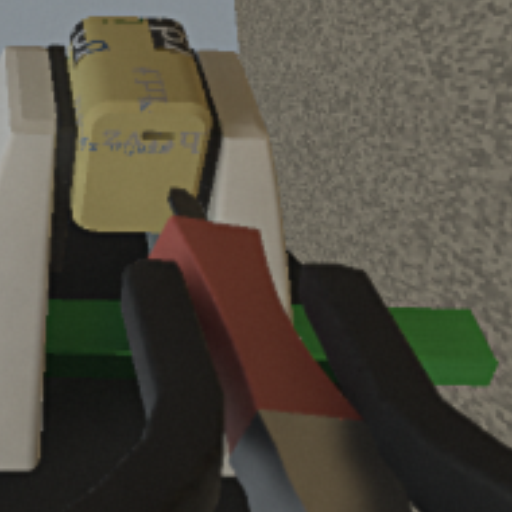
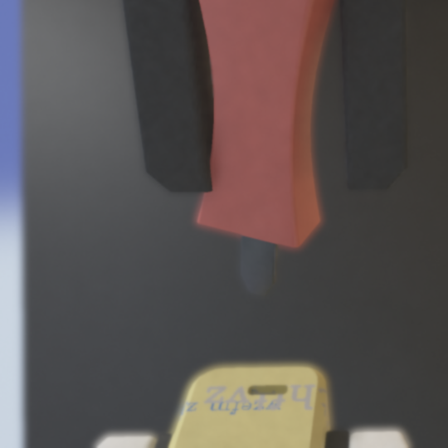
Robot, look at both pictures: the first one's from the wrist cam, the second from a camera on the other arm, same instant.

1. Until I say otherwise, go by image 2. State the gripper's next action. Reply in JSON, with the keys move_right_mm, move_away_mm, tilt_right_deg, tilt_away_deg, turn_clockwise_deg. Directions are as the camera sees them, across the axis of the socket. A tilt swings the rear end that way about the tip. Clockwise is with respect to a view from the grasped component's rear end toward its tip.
{"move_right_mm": -0.5, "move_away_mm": -2.4, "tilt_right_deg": -9, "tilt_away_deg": -2, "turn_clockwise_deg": -16}

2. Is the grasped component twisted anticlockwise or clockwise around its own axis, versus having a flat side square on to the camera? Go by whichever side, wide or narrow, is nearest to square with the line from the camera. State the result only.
clockwise

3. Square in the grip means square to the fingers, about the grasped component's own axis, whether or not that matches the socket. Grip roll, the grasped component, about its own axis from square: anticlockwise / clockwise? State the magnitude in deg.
clockwise, 16°

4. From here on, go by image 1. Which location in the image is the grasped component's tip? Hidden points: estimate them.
(177, 189)

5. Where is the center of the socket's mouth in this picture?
(159, 135)

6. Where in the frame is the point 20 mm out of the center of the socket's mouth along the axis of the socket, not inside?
(192, 277)

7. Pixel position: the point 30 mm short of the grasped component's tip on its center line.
(298, 443)

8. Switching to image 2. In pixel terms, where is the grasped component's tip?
(257, 293)

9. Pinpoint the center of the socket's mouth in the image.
(267, 389)

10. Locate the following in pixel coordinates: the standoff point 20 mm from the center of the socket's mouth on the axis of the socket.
(241, 228)

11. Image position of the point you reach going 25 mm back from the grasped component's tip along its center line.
(266, 38)

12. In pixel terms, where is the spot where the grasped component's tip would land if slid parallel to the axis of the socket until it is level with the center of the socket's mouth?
(270, 372)

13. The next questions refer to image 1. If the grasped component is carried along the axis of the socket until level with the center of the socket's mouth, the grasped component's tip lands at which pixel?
(160, 119)
